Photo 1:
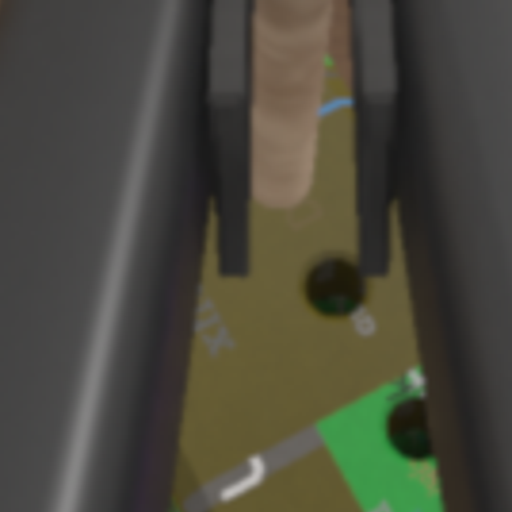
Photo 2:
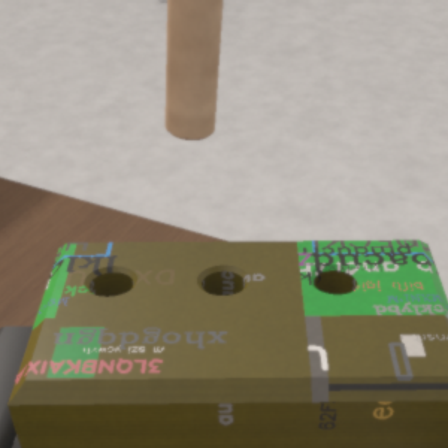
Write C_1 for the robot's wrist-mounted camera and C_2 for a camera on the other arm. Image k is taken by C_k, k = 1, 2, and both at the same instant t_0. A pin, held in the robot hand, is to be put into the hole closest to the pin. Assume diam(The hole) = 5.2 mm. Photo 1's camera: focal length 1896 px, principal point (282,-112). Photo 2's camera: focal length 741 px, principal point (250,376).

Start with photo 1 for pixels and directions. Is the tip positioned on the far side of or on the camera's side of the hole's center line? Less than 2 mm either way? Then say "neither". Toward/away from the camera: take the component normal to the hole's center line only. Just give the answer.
neither
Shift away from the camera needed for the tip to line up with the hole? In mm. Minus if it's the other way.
-0.6
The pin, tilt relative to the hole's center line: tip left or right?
left
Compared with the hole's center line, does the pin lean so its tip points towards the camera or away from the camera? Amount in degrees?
away, 5.1°
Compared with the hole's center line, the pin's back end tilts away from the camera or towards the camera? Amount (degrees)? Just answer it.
towards, 5.1°
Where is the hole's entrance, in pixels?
(335,285)
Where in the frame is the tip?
(278,178)
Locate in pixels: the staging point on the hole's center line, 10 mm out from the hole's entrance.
(337,237)
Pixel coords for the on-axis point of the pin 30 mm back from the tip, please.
(291,10)
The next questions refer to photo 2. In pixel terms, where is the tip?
(189,131)
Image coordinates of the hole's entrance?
(223,280)
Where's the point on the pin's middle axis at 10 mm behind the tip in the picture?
(194,20)
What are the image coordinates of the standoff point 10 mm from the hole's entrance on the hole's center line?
(220,203)
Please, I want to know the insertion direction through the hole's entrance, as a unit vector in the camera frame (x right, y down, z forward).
[0.00, 0.74, 0.67]
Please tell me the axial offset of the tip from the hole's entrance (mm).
19.7 mm
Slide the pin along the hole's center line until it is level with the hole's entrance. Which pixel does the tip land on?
(199,298)
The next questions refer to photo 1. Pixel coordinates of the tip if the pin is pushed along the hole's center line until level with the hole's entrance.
(282,278)
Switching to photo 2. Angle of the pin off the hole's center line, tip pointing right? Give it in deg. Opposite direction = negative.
-5.5
